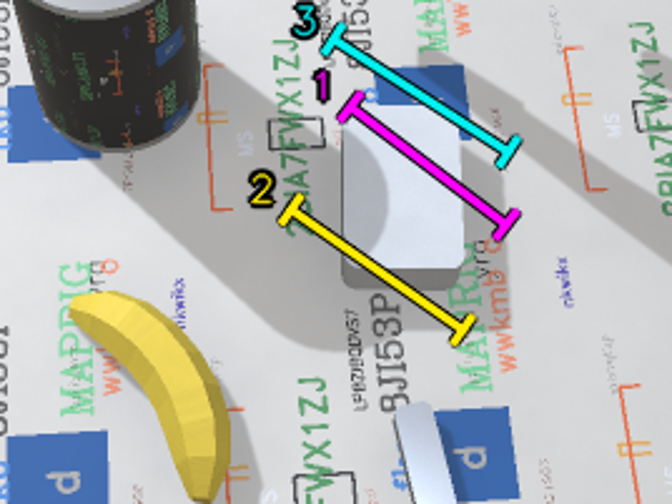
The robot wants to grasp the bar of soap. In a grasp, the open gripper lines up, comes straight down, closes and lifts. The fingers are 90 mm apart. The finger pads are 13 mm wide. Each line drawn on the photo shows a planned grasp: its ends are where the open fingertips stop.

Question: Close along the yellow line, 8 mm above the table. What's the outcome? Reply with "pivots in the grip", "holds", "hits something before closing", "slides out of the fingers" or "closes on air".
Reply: slides out of the fingers
